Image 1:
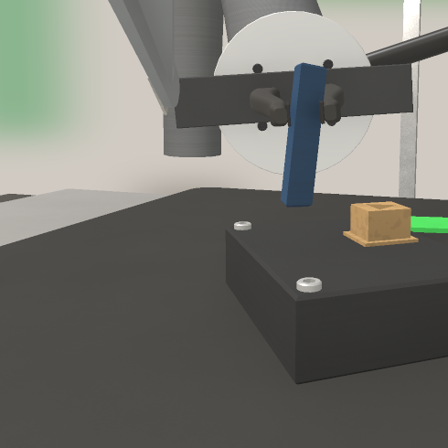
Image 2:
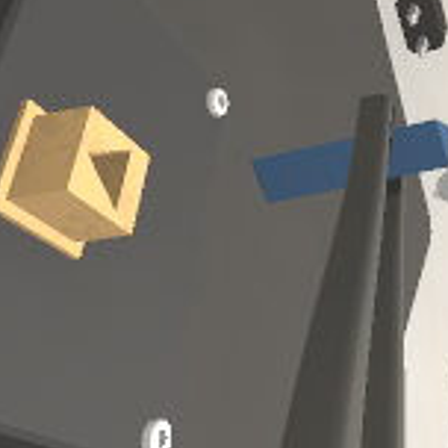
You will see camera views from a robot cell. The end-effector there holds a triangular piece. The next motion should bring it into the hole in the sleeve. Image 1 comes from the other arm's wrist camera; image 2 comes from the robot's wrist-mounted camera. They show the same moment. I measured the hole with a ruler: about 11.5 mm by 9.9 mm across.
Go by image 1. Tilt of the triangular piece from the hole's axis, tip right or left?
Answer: Left
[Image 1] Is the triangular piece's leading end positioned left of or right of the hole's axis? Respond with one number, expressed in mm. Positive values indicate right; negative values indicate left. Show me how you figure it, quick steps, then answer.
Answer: Tip at (292, 205), hole at (380, 206)
Gap along the axis ≈ 5.7 mm
Pushed straight in, it lands at (292, 224)
Its miss has a component of 86.9 px left
Scale that way ≈ 3.04 px/mm
Offset = 86.9 / 3.04 = 28.6 mm
=> -28.6
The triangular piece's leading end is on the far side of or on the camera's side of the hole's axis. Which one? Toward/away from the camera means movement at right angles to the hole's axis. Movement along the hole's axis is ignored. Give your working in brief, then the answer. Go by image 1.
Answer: Image 1: tip at (292, 205), hole at (380, 206)
Image 2: tip at (263, 176), hole at (112, 171)
Let g be the gap along the axis, d the offset away from image 1's camera, and s the offset to the right in image 1
s ≈ -28.6 mm
In image 1 it looks -0.6 mm out along the axis: 0.98 g + 0.18 d + 0.01 s = -0.6
In image 2 it looks 29.2 mm out along the axis: 0.82 g - 0.48 d - 0.32 s = 29.2
Solving: g = 5.6 mm, d = -32.2 mm
=> Camera's side
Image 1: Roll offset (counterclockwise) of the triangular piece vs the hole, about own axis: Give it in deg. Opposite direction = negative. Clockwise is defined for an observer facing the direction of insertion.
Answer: -8
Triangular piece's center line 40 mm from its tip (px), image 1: (307, 72)
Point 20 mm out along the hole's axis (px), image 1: (381, 150)
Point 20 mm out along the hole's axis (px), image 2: (225, 153)
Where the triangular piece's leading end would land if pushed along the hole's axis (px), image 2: (238, 180)
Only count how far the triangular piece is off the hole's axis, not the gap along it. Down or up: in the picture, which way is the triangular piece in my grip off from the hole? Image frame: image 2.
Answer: down
